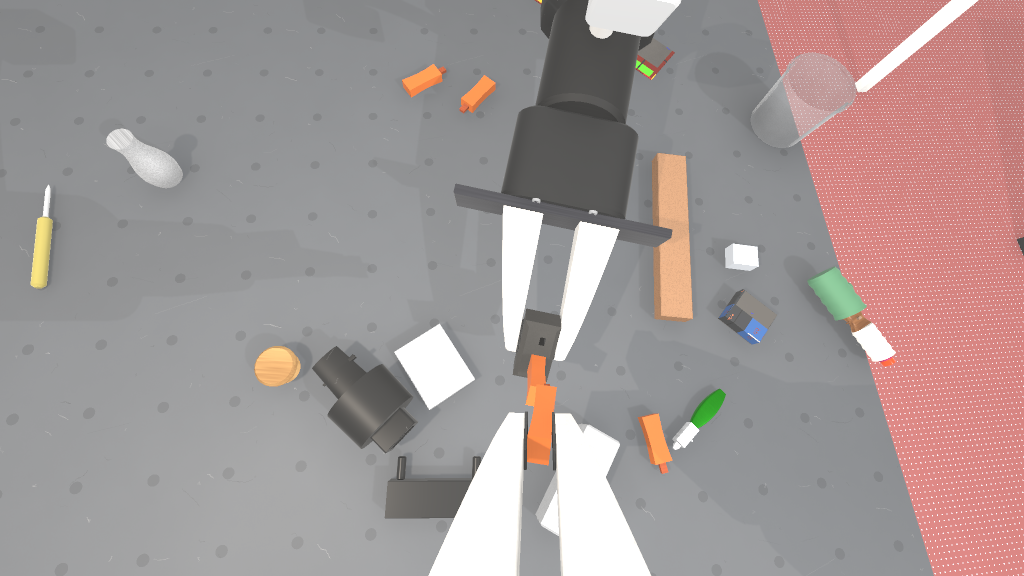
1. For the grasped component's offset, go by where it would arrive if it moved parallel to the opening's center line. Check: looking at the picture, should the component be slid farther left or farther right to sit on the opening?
Farther left
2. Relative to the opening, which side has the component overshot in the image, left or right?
Right
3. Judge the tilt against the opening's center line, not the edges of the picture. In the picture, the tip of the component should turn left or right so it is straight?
left
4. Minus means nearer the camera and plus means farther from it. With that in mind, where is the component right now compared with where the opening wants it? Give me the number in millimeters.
-8.3 mm
